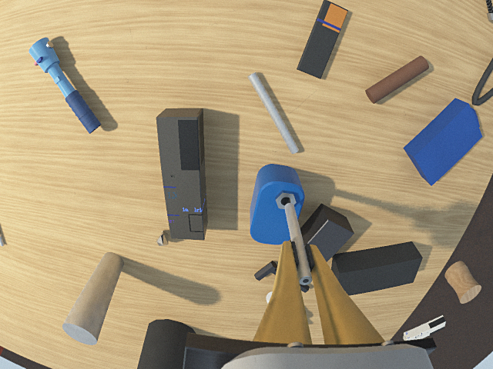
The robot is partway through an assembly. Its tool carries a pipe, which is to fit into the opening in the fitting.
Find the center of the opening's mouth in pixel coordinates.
[285, 201]
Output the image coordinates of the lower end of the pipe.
[289, 207]
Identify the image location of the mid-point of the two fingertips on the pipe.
[298, 246]
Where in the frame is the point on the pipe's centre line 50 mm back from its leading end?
[301, 262]
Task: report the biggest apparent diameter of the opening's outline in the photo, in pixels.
10 px
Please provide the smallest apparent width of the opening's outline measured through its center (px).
9 px
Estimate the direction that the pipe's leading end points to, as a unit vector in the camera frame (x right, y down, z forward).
[0.00, -0.48, 0.88]
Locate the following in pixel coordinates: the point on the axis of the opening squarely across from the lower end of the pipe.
[287, 207]
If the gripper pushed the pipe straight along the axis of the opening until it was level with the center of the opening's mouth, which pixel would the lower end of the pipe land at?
[287, 201]
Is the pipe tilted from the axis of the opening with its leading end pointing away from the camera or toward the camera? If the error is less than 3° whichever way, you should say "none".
none
